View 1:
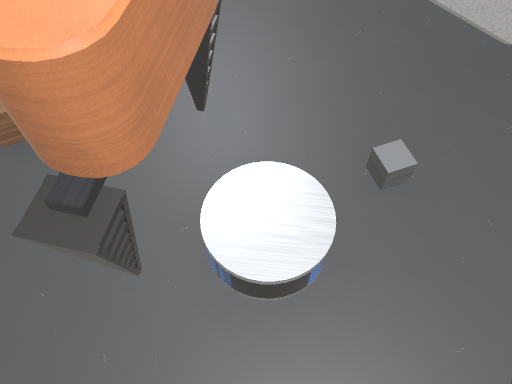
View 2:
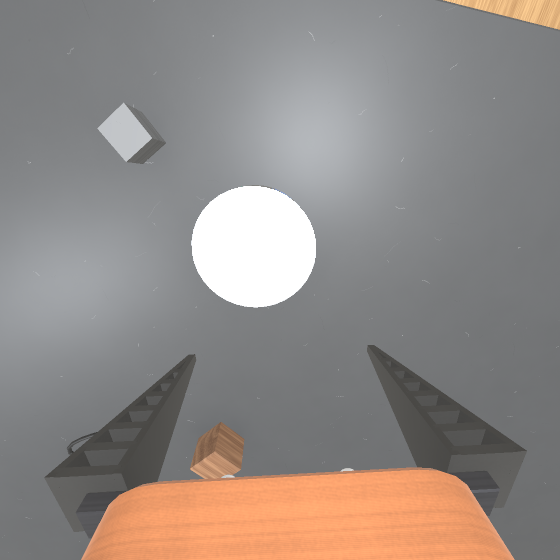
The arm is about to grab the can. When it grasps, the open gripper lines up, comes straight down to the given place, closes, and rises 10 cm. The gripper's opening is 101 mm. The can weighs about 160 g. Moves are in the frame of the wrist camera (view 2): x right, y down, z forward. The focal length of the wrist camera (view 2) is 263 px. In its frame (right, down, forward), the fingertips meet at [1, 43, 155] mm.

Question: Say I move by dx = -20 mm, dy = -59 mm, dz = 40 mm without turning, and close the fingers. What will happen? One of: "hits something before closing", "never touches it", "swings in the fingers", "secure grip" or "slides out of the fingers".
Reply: secure grip
